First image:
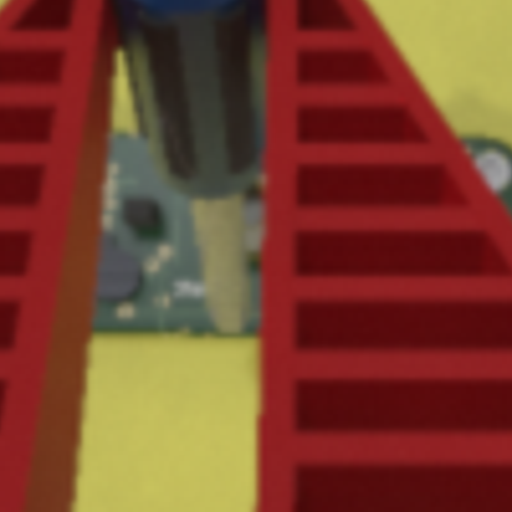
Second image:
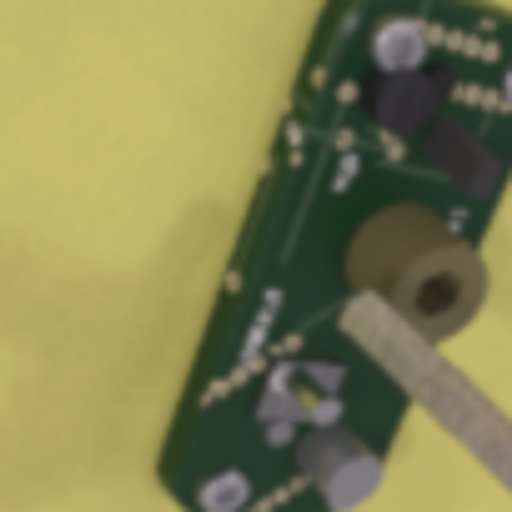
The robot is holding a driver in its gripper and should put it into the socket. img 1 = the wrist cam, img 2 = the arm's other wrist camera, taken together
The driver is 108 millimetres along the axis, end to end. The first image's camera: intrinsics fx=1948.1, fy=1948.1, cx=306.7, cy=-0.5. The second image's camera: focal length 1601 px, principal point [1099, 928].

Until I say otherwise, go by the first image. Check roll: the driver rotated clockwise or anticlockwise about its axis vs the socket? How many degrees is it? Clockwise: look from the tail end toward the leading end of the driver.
Unclear from this view: somewhere between 14° clockwise and 16° anticlockwise. I'd look again from closer, or from another side.
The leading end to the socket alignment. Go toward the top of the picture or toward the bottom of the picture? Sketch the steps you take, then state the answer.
Leading end at [231, 314], socket at [245, 204]
Gap along the axis ≈ 5.7 mm
Pushed straight in, it lands at [235, 320]
Its miss has a component of 115.8 px toward the bottom of the picture
Scale that way ≈ 7.42 px/mm
Offset = 115.8 / 7.42 = 15.6 mm
Answer: Up
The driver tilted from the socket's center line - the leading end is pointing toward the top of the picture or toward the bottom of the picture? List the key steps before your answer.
Leading end at [231, 314]
50 mm back along its center line: [214, 180]
If it were straight, that would be at [179, 254]
The difference has a component of 74.5 px toward the top of the picture
At about 9.29 px/mm, that's 74.5 / 9.29 = 8.0 mm
Its tail end leans asin(8.0 / 50) = 9° that way, so its leading end points toward the bottom of the picture
Answer: Down
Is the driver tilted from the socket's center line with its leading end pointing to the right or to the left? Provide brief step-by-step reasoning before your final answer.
Leading end at [231, 314]
50 mm back along its center line: [214, 180]
If it were straight, that would be at [179, 254]
The difference has a component of 33.2 px to the right
At about 9.31 px/mm, that's 33.2 / 9.31 = 3.6 mm
Its tail end leans asin(3.6 / 50) = 4° that way, so its leading end points to the left
Answer: Left
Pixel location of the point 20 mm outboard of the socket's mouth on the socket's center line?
[228, 175]
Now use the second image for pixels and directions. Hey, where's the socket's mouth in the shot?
[440, 297]
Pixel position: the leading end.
[359, 309]
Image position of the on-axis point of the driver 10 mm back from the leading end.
[428, 376]
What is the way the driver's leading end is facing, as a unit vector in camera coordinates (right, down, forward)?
[-0.72, -0.69, -0.01]
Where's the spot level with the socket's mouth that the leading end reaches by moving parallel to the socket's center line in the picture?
[325, 275]
